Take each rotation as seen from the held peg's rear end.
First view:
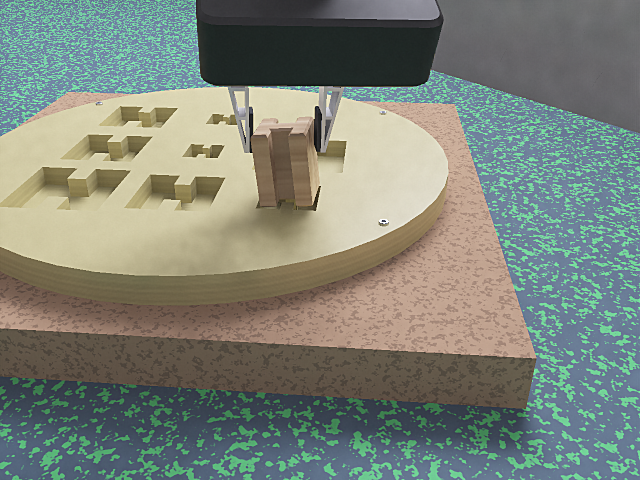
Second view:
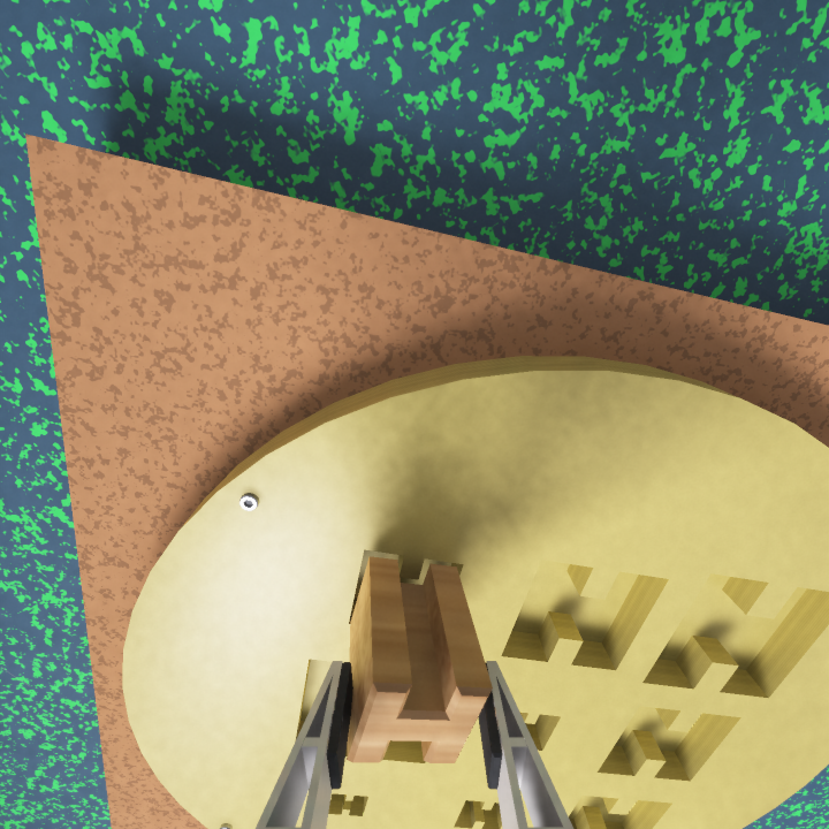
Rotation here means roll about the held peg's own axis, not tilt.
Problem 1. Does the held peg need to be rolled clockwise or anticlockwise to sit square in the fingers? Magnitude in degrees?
Anticlockwise, 15.1 degrees
